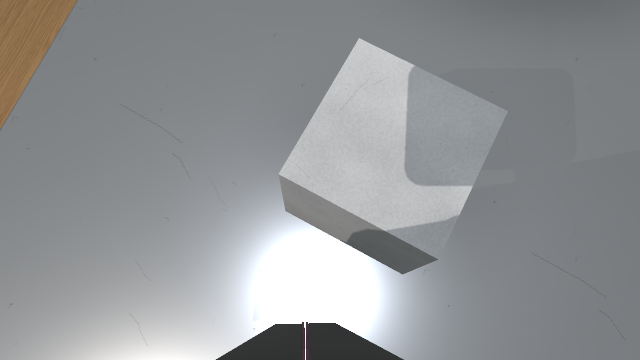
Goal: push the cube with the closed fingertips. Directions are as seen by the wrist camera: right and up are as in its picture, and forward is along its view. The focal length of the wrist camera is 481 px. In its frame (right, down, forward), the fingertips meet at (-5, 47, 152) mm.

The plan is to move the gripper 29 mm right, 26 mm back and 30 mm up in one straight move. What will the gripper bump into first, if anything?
Nothing
